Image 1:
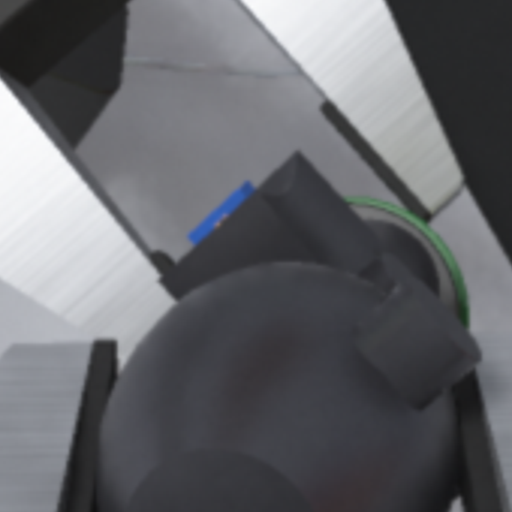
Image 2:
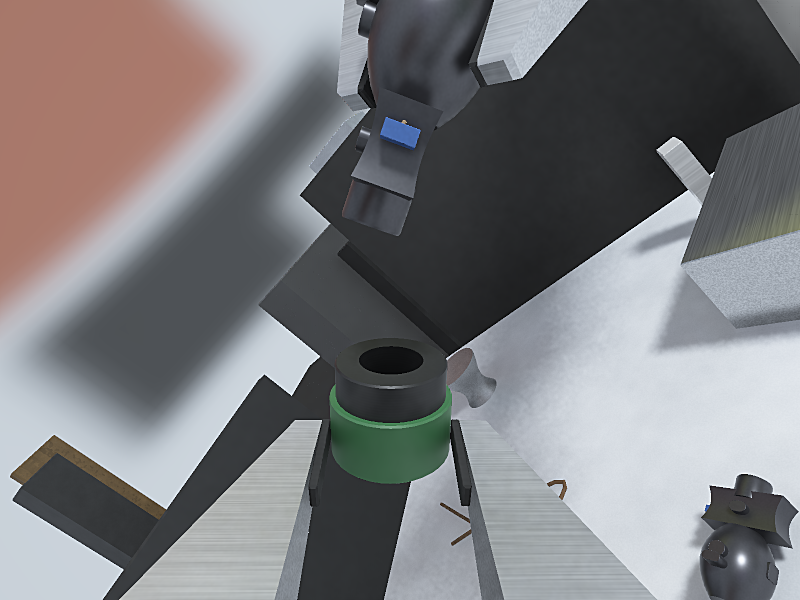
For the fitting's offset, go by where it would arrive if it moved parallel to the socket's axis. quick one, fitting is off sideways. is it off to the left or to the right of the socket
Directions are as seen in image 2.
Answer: to the left

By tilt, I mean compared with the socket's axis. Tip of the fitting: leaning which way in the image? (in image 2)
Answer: Left

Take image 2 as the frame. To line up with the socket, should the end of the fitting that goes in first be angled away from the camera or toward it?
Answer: away

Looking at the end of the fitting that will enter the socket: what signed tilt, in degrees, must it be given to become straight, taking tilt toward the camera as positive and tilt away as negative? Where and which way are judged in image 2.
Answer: -9°

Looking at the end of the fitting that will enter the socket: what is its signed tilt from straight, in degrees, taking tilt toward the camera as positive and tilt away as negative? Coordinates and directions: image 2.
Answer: 9°

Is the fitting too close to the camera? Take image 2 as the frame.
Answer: No.
